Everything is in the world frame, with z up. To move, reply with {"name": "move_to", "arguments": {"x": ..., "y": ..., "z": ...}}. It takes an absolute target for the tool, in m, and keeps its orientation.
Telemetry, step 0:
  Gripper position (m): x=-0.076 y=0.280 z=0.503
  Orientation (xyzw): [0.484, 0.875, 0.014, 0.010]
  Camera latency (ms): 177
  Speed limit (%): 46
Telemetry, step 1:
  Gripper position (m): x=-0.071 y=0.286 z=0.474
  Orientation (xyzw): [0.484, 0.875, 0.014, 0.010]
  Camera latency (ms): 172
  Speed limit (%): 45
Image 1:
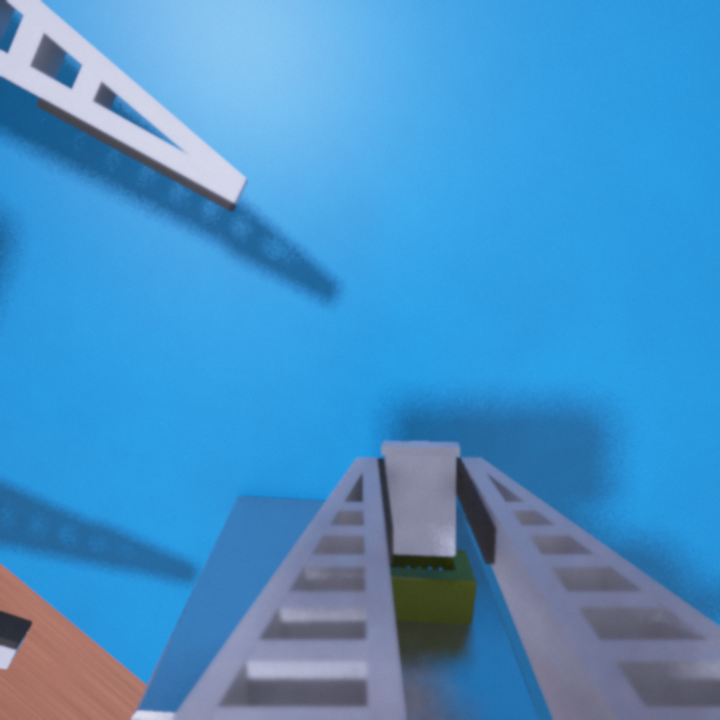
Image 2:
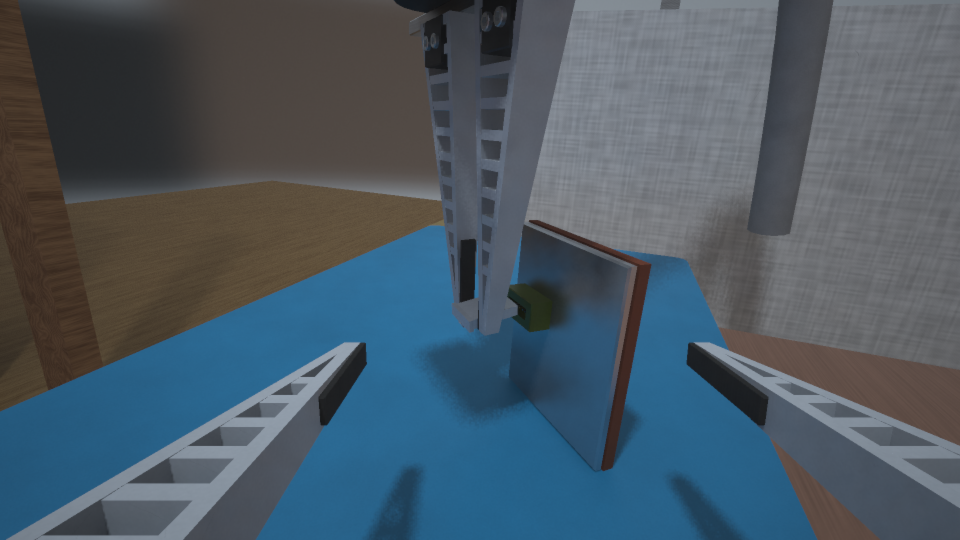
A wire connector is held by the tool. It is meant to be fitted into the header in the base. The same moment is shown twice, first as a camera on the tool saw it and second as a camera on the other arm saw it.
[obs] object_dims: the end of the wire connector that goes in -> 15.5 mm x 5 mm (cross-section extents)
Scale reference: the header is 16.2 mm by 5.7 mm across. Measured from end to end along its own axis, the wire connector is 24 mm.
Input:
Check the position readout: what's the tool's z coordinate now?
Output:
0.474 m
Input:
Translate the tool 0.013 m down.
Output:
{"name": "move_to", "arguments": {"x": -0.071, "y": 0.286, "z": 0.461}}
